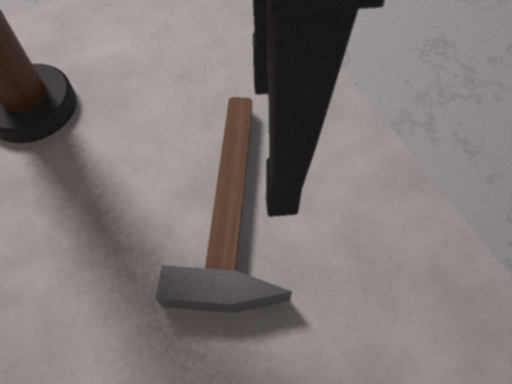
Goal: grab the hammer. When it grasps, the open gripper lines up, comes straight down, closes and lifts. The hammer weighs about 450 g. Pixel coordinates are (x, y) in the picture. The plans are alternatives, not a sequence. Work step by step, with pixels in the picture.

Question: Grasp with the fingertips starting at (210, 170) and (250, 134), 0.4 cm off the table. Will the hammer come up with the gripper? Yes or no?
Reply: Way in: a finger hits the hammer at (250, 116).
Answer: No

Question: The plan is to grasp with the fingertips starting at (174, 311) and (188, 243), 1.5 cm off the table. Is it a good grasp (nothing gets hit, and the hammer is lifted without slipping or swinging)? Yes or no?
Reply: Way in: clear.
The fingers overlap it by 1.0 cm from their tips.
Width at the pads: 2.5 cm
Once gripped, the pads press on it head-on.
Weight: about 450 g
Center of mass: (215, 277), 2.9 cm horizontally from the middle of where it's gripped
The pads can hold that.
Answer: Yes

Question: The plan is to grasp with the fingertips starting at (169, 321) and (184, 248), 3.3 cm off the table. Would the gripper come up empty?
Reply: Way in: clear.
Between the pads: nothing. They close 0.7 cm short of it.
Answer: Yes

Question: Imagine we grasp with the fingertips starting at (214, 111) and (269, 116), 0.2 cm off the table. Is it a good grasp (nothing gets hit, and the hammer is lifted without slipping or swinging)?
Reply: Way in: clear.
The fingers overlap it by 1.7 cm from their tips.
Width at the pads: 2.3 cm
Once gripped, the pads press on it head-on.
Weight: about 450 g
Center of mass: (215, 277), 17.3 cm horizontally from the middle of where it's gripped
That's more twist than the pads can resist.
Answer: No.

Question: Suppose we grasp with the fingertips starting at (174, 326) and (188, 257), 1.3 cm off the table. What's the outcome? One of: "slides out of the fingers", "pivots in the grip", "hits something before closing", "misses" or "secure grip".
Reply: Way in: clear.
The fingers overlap it by 1.3 cm from their tips.
Width at the pads: 2.6 cm
Once gripped, the pads press on it head-on.
Weight: about 450 g
Center of mass: (215, 277), 2.7 cm horizontally from the middle of where it's gripped
The pads can hold that.
Answer: secure grip

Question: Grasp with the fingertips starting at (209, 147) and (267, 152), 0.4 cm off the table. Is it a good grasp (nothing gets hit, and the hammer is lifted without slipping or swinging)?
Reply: Way in: clear.
The fingers overlap it by 1.5 cm from their tips.
Width at the pads: 2.2 cm
Once gripped, the pads press on it head-on.
Weight: about 450 g
Center of mass: (215, 277), 12.8 cm horizontally from the middle of where it's gripped
That's more twist than the pads can resist.
Answer: No
